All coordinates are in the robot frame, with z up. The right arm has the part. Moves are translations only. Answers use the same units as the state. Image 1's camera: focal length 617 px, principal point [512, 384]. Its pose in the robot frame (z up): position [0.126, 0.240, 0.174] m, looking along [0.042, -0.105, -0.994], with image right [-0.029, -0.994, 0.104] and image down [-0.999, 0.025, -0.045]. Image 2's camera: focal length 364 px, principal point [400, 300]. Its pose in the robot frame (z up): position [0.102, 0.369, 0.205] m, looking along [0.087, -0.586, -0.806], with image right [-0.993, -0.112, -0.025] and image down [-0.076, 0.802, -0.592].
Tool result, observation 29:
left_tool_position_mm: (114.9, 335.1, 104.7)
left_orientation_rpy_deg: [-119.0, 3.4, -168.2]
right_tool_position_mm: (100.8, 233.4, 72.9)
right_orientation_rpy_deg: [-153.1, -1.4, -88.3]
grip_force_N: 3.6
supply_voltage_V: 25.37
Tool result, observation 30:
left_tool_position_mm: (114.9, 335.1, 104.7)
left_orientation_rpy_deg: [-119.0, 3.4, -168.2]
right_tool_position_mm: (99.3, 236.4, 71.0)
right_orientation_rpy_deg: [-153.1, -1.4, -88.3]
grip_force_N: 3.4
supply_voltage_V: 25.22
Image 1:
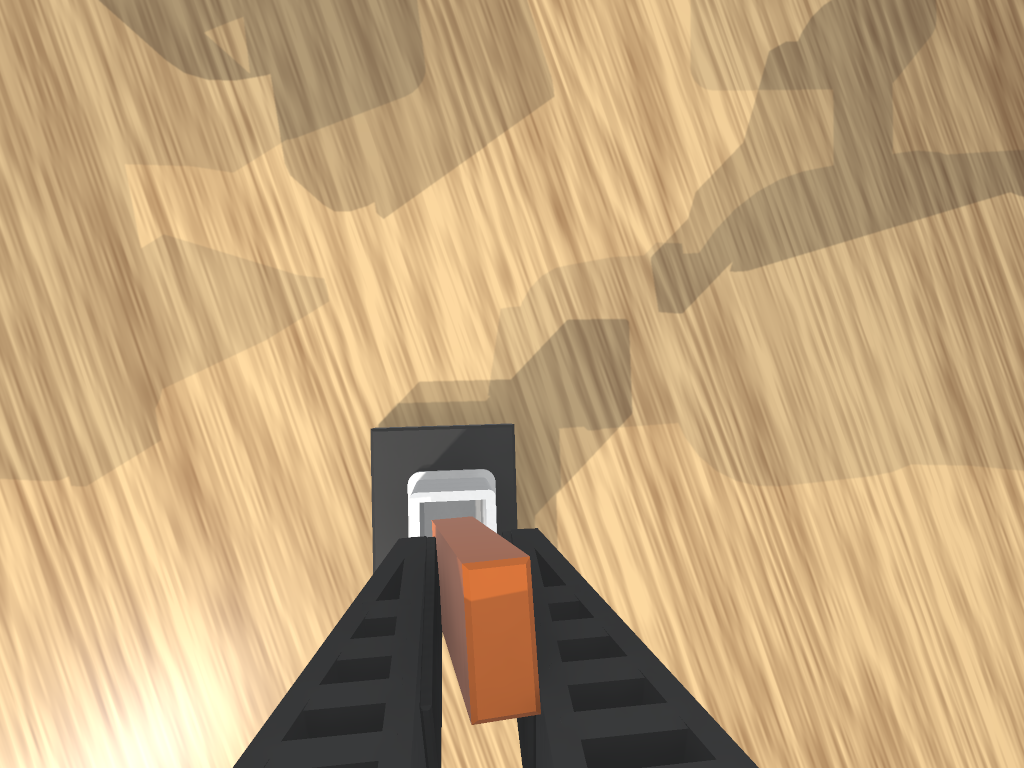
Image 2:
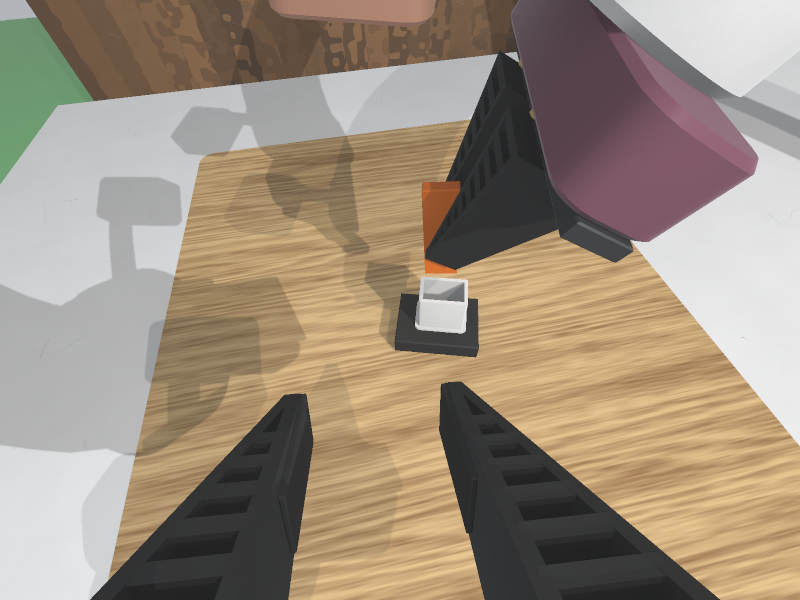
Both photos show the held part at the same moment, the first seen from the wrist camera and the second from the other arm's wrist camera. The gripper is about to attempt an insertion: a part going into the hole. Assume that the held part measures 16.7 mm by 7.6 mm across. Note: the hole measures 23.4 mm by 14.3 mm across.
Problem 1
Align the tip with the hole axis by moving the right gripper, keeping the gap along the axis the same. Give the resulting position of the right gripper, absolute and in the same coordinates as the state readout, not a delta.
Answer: (96.5, 236.3, 71.0)
